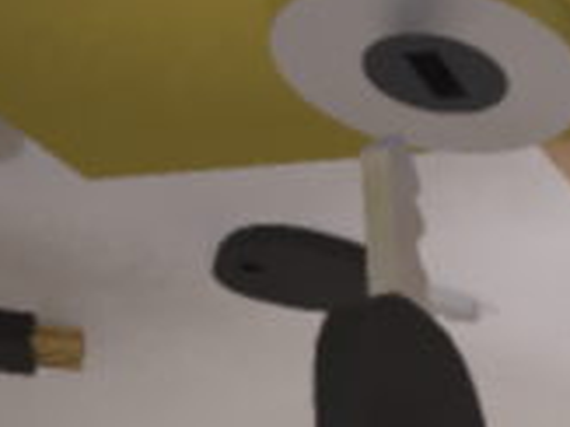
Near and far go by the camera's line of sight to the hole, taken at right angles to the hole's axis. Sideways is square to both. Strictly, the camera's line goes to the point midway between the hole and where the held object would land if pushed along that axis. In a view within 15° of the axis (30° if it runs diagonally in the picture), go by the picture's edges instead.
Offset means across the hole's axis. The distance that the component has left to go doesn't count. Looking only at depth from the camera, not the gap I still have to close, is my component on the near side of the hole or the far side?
It's on the far side.

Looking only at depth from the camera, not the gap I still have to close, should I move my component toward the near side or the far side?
Toward the near side.

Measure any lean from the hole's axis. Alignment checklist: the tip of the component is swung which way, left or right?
left

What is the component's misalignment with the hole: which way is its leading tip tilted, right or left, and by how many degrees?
Left, 10 degrees

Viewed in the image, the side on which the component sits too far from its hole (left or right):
Left

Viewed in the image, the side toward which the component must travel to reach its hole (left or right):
Right
